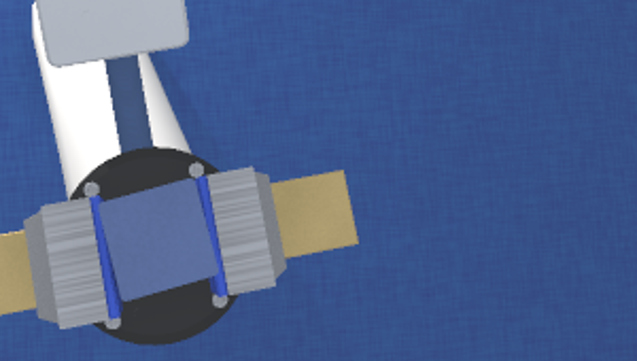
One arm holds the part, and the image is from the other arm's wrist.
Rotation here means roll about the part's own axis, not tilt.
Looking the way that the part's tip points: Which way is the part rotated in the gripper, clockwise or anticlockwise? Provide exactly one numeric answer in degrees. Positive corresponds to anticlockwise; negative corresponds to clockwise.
-5
